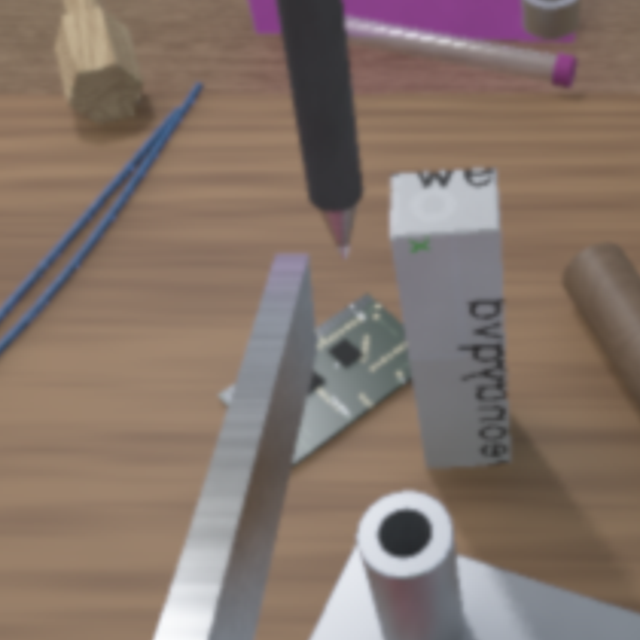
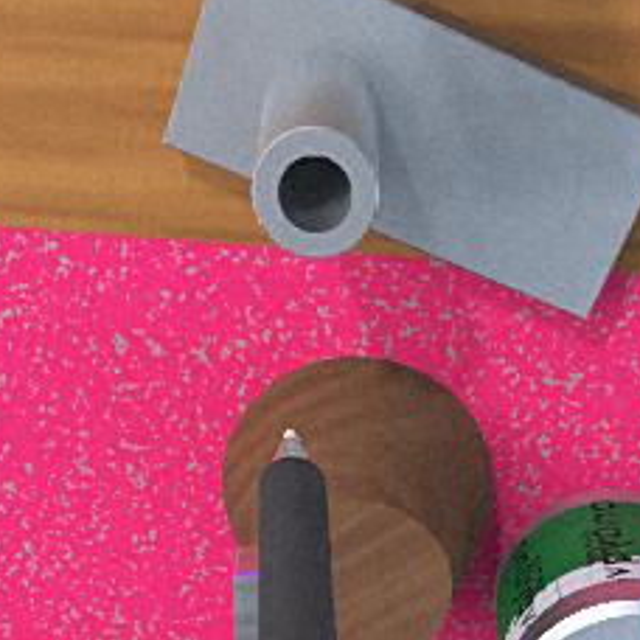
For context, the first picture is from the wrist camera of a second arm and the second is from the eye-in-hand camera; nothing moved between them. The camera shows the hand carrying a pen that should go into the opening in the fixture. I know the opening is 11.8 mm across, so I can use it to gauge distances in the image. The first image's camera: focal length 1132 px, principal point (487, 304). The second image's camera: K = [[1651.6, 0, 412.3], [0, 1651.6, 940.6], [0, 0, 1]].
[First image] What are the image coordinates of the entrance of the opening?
(404, 533)
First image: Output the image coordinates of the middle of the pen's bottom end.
(344, 256)
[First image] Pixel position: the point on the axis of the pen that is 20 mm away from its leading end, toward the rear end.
(331, 160)
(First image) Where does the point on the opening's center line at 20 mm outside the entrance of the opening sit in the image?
(395, 483)
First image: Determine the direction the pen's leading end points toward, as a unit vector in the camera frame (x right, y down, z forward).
[-0.01, 0.62, 0.78]
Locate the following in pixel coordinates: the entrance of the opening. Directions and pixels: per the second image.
(315, 194)
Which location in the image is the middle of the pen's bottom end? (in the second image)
(290, 431)
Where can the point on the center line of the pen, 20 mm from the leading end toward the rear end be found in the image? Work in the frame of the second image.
(293, 516)
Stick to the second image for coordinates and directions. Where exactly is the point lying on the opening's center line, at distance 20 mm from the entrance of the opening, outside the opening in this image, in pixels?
(312, 240)
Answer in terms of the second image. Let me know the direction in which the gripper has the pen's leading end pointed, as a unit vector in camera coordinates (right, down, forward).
[-0.07, -0.69, 0.72]
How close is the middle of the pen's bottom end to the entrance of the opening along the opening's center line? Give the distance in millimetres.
85 mm
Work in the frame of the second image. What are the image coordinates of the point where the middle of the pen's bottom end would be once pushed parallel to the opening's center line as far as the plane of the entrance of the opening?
(309, 192)
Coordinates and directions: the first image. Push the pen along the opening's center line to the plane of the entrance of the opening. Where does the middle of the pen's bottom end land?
(400, 532)
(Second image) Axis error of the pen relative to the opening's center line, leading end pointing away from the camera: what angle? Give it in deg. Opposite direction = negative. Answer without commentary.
-1
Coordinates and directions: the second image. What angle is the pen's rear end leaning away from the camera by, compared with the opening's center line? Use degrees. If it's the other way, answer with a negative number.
1
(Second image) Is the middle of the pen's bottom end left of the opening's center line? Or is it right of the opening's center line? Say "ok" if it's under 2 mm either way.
ok
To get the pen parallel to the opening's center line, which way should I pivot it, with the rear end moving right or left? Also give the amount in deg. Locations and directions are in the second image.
3 degrees left
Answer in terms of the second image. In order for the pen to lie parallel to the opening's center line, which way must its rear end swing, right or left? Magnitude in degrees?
3 degrees left
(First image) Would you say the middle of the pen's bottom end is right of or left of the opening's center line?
left
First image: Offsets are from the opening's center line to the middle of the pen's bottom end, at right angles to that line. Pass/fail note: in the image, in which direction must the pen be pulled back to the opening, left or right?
Right
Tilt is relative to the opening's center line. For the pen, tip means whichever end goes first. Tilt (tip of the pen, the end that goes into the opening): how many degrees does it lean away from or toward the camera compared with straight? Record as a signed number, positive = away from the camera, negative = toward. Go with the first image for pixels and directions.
2°
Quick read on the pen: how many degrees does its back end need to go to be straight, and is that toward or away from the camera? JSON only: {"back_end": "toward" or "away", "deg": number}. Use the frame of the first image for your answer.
{"back_end": "away", "deg": 2}
